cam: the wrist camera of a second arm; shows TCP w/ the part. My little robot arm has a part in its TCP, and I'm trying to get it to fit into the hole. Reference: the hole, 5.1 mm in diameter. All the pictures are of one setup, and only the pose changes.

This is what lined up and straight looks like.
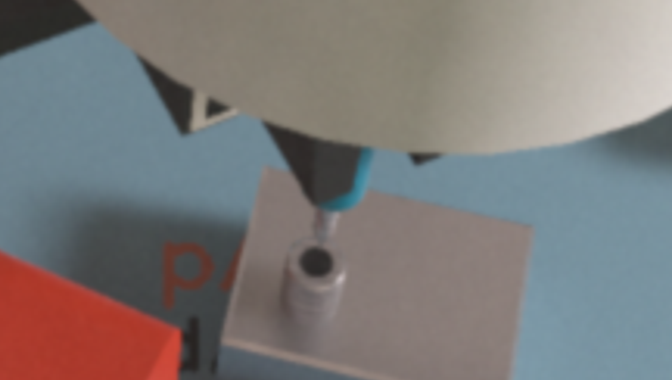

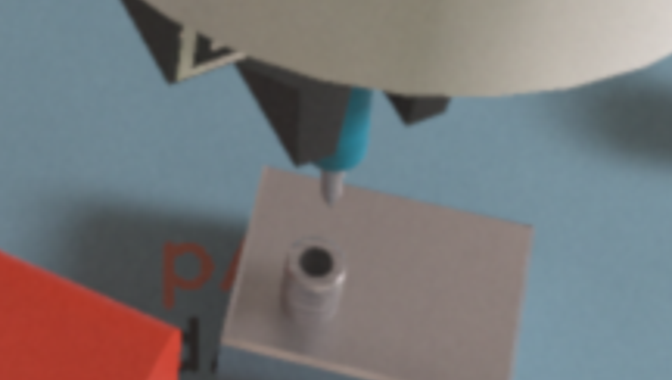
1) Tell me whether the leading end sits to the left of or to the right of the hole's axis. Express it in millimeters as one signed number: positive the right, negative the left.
0

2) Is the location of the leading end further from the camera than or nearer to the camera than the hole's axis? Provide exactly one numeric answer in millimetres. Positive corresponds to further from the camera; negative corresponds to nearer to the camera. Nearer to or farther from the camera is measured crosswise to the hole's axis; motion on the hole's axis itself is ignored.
+3

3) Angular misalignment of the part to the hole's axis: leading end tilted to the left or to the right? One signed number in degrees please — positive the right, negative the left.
+4

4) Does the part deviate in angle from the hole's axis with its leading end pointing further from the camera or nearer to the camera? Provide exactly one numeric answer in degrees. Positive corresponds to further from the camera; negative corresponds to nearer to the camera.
+1

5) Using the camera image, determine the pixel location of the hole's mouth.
(316, 262)

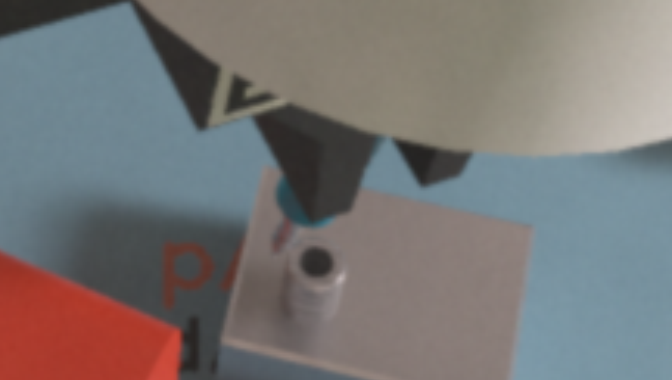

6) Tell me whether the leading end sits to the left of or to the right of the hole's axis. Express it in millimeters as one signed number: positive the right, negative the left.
-6

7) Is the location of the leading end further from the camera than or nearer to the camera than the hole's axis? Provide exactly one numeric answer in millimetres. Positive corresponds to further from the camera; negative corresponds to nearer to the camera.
-5

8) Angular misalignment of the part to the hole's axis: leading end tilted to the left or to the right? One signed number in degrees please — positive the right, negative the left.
-11

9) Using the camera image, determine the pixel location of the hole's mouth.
(316, 262)

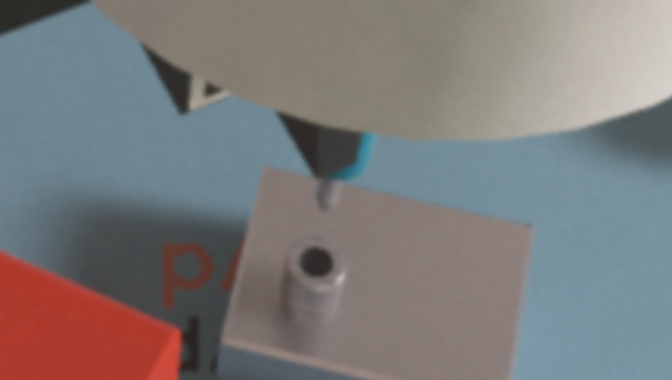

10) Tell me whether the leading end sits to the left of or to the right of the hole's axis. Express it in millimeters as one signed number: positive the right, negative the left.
0

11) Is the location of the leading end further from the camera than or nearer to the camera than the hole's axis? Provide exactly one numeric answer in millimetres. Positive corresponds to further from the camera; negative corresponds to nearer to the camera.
+2

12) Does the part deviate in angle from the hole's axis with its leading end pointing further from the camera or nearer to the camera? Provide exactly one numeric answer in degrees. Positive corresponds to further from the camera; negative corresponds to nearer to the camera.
+2

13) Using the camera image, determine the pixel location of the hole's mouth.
(316, 262)

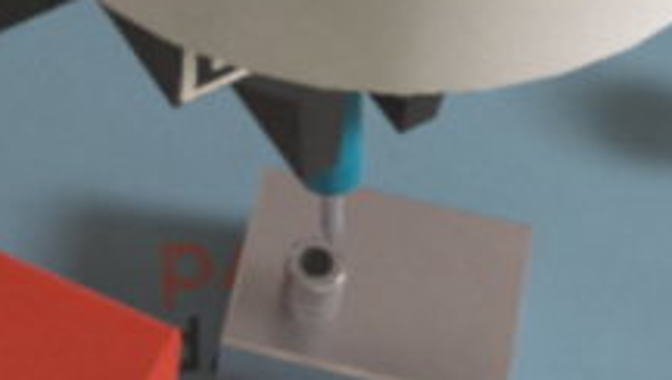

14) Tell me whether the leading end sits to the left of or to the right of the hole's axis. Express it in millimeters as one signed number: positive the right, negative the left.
+2

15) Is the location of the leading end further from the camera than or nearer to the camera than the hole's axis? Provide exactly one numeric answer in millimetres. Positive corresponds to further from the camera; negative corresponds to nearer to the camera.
0

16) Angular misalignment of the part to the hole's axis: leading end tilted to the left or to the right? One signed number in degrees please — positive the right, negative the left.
+8

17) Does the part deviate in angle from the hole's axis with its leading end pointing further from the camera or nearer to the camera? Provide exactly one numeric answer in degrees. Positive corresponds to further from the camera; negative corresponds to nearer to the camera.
-6

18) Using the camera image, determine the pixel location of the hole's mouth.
(316, 262)

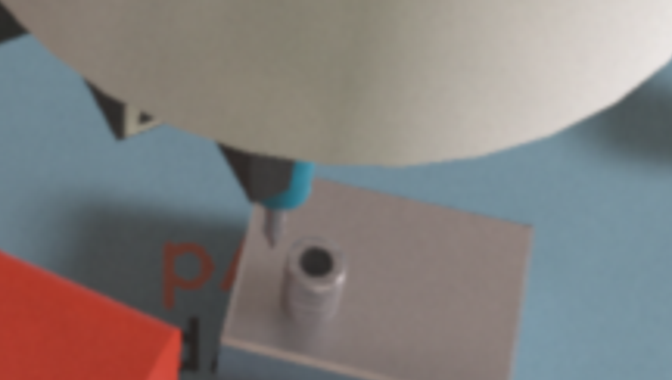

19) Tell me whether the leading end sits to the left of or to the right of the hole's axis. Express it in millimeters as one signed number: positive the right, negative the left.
-7

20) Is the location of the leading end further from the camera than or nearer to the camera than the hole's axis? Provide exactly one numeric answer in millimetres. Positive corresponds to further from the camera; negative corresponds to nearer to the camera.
+1

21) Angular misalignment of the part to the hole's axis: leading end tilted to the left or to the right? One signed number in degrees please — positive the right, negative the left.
+2

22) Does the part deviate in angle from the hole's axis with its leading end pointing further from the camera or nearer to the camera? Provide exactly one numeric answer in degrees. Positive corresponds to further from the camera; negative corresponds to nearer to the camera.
-2

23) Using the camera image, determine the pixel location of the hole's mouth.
(316, 262)

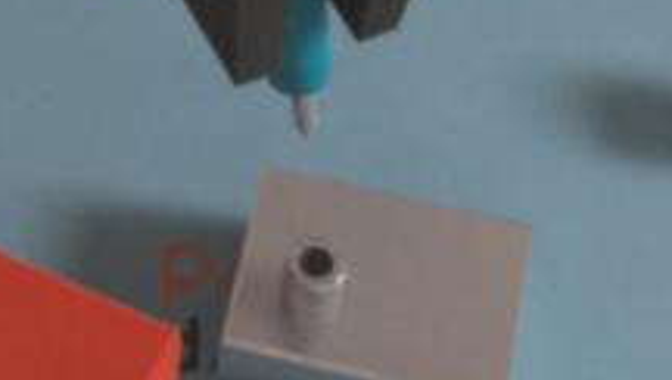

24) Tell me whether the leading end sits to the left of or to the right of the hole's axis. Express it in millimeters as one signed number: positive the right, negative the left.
-4

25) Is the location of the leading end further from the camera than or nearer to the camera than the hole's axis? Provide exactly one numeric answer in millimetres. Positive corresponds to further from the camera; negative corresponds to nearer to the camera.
+5

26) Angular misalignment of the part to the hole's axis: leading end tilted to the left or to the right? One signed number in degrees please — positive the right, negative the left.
+9

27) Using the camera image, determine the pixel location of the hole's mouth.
(316, 262)

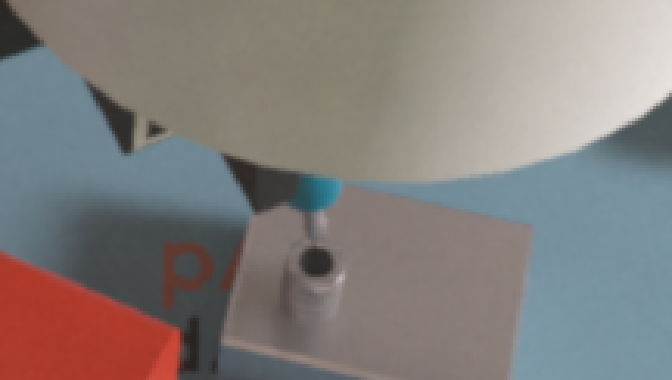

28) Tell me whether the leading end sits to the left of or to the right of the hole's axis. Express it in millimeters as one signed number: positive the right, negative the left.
0

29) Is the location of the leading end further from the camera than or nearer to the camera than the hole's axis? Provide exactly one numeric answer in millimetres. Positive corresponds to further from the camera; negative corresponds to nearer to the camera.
+1

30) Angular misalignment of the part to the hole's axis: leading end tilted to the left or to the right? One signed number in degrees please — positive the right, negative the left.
+8

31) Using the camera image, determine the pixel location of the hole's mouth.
(316, 262)
